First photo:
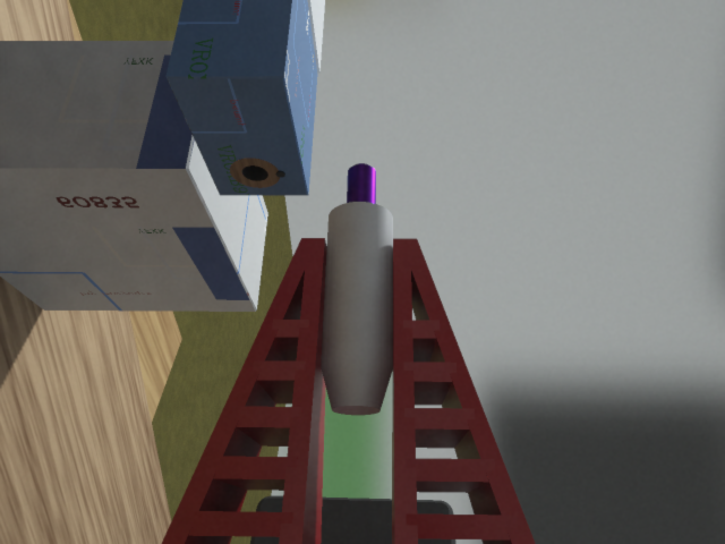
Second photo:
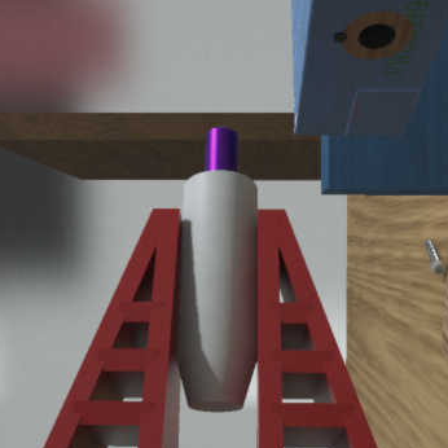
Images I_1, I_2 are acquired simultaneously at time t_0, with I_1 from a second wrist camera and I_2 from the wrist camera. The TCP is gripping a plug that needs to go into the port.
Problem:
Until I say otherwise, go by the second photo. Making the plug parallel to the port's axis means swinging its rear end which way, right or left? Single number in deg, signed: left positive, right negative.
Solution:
0
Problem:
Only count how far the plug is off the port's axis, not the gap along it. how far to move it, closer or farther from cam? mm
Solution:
closer, 11 mm
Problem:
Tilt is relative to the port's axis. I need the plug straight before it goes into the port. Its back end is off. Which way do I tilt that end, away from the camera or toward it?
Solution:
Away from the camera.
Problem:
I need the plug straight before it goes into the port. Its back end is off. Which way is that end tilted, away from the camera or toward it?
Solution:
Toward the camera.
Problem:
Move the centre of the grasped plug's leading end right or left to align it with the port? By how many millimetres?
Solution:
25 mm right
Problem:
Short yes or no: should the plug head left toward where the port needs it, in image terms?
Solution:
No
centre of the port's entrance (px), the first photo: (255, 173)
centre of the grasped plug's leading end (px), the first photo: (361, 169)
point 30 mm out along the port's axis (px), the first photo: (239, 297)
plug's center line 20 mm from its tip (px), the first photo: (359, 262)
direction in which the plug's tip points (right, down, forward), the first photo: [0.01, -0.91, 0.41]
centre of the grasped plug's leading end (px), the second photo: (222, 132)
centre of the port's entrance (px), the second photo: (376, 36)
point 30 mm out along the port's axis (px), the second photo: (391, 210)
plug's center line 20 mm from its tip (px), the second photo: (219, 239)
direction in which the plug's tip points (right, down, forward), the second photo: [0.01, -0.91, 0.41]
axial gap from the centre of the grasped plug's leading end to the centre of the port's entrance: 9 mm
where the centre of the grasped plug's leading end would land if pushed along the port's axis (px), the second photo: (223, 89)
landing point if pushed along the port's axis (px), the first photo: (362, 132)
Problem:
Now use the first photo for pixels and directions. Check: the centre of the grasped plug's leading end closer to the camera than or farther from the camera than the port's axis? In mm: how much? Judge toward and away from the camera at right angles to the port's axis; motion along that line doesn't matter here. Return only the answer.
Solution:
17 mm closer
